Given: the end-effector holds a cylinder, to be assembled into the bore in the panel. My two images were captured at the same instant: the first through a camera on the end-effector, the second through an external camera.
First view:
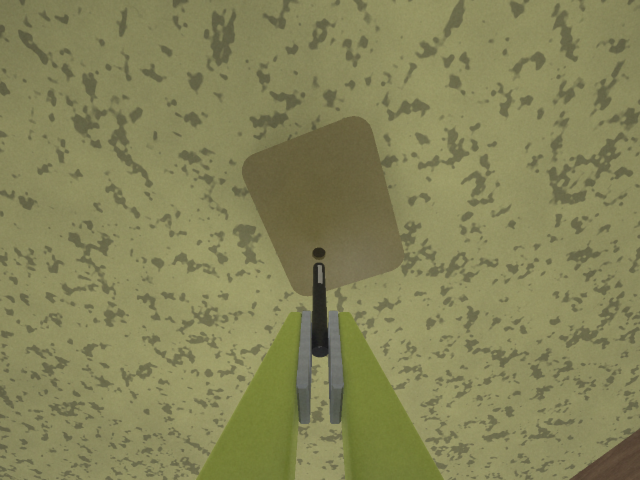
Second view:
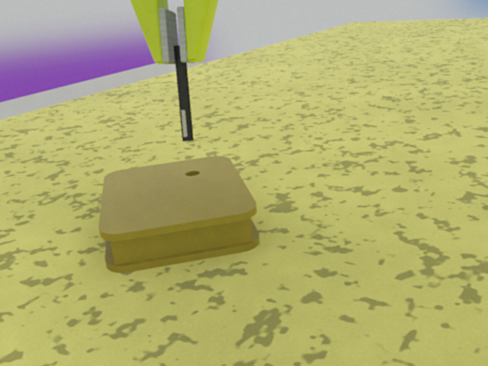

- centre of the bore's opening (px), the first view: [318, 253]
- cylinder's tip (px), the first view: [318, 267]
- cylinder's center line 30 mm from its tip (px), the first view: [319, 329]
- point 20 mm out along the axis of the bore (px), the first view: [318, 274]
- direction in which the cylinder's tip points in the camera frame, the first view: [-0.01, -0.50, 0.87]
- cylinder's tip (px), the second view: [188, 140]
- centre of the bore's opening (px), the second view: [192, 173]
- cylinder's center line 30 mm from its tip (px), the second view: [181, 64]
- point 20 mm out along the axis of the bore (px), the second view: [186, 126]
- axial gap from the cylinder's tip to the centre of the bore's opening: 14 mm
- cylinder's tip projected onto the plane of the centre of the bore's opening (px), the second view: [192, 173]
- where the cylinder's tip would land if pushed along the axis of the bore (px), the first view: [319, 253]
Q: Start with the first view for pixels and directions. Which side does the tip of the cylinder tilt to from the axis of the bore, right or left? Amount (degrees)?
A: left, 1°
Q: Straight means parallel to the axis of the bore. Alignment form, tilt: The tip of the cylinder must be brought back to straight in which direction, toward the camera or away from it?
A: The tip must be brought back 11° away from the camera.
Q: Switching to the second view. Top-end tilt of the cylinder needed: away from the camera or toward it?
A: The top end needs tilting 10° toward the camera.
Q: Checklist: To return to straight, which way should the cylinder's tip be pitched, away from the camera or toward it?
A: The tip should be pitched 10° away from the camera.
